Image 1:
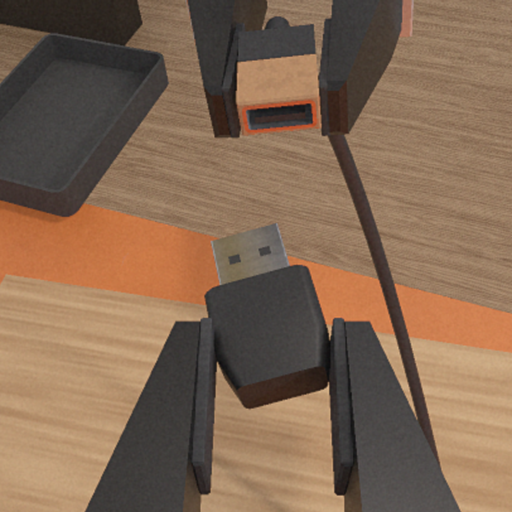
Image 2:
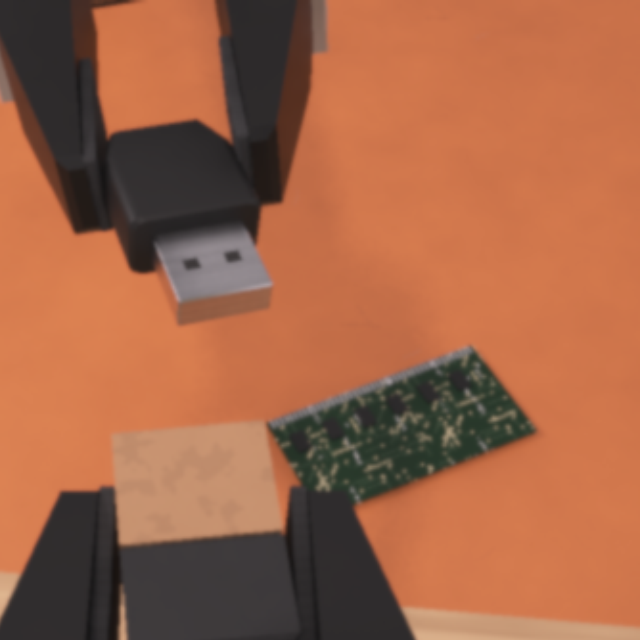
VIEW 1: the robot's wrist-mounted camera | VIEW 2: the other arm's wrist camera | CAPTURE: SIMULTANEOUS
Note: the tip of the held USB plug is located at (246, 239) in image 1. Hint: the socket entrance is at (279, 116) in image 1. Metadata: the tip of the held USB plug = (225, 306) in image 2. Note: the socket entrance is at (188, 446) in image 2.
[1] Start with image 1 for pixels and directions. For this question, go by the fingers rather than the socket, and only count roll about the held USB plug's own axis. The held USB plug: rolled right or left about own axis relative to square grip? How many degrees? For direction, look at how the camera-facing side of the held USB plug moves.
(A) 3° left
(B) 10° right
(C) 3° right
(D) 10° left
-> D
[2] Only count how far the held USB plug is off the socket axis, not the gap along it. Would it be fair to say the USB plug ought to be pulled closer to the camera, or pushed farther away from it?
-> pulled
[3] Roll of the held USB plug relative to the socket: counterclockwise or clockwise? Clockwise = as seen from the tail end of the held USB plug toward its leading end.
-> counterclockwise
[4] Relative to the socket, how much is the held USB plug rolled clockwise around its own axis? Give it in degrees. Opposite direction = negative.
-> -3
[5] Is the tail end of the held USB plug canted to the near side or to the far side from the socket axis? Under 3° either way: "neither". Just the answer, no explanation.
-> neither
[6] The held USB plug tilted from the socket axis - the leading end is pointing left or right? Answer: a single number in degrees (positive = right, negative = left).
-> -11
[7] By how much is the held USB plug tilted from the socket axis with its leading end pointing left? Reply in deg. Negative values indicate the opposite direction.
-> 11
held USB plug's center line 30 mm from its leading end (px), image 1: (282, 383)
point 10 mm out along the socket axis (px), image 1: (280, 152)
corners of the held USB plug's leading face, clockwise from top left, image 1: (210, 240), (277, 221), (281, 238), (216, 256)
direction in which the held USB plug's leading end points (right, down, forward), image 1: [-0.19, -0.78, 0.60]
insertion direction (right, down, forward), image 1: [0.00, -0.80, 0.61]
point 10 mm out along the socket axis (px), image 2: (178, 370)
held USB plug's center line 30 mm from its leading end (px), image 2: (156, 150)
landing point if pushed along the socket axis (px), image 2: (252, 474)
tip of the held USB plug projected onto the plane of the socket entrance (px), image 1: (247, 147)
